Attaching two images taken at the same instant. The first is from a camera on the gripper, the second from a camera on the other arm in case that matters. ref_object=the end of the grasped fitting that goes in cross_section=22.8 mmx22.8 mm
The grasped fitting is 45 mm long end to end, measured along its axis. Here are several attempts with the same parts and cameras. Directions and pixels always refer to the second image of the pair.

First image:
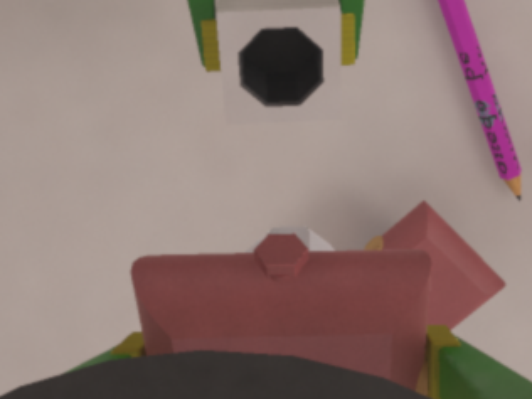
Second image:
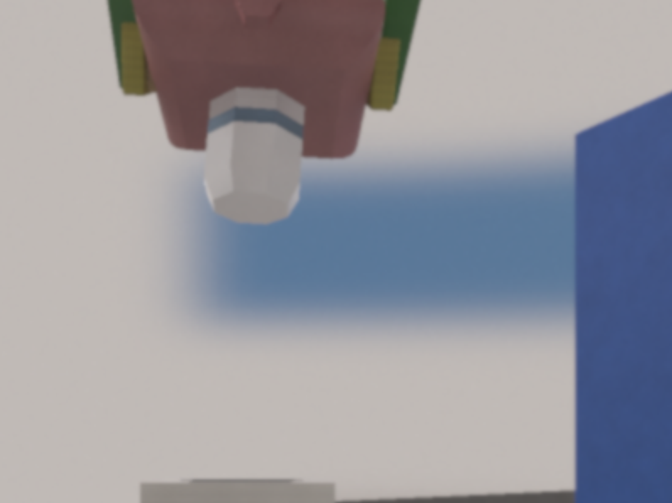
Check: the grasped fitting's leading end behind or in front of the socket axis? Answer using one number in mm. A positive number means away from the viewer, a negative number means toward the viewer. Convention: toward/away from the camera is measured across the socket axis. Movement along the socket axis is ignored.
+22.5

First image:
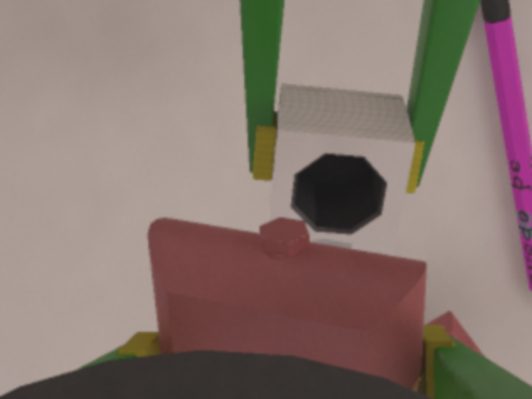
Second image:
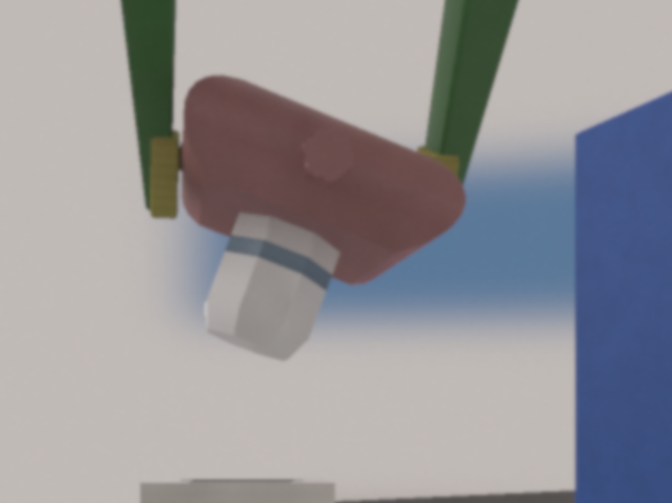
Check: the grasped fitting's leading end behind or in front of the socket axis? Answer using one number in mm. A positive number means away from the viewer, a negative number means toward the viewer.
+4.3

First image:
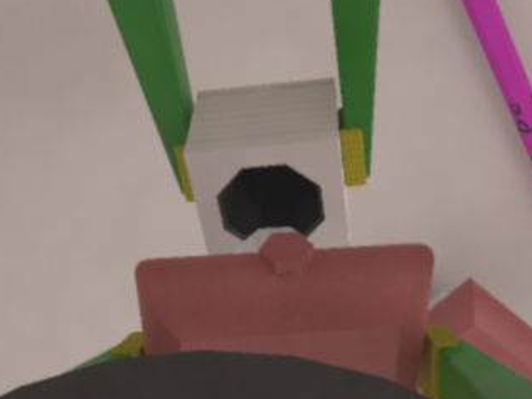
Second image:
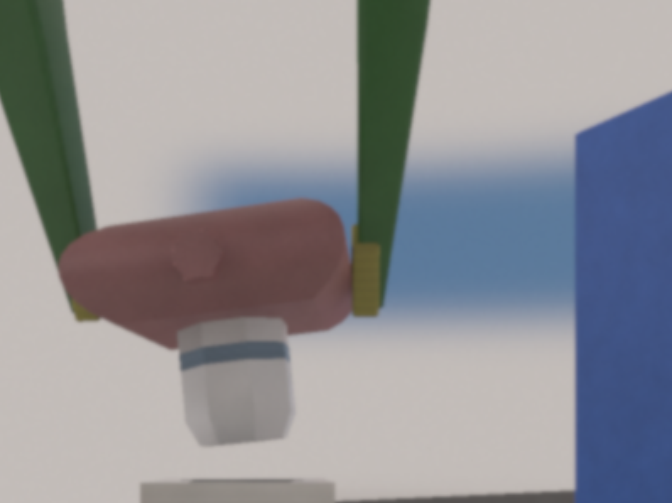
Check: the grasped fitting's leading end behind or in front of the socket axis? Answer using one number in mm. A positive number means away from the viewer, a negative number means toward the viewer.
+8.7

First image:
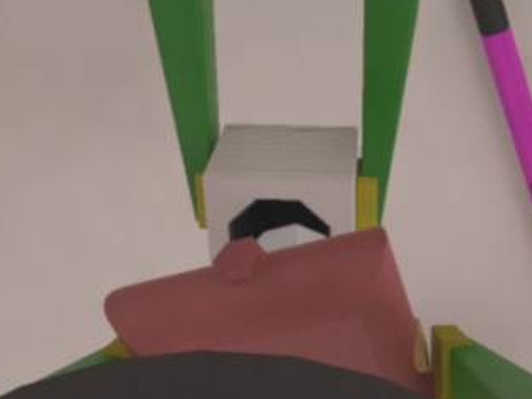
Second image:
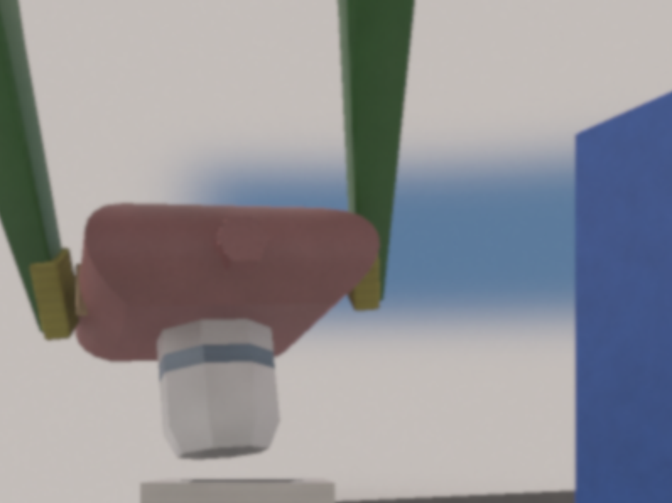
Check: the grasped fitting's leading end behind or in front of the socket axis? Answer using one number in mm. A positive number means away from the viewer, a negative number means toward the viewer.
0.0

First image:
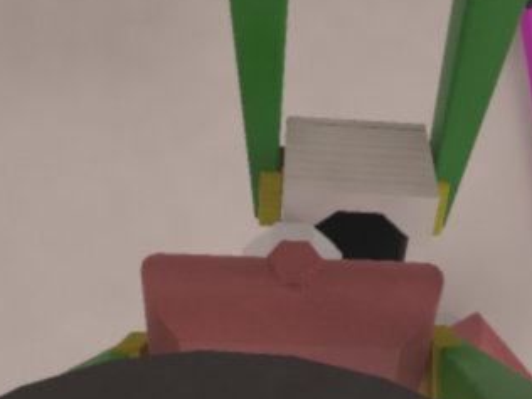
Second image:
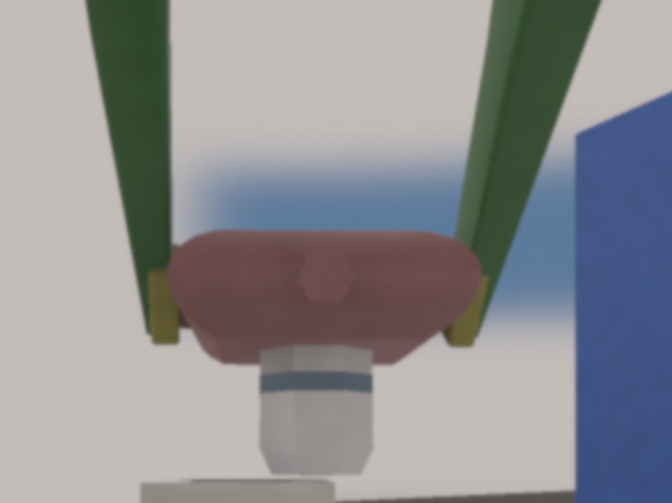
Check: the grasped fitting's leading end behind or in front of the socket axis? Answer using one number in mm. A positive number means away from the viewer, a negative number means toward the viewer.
0.0
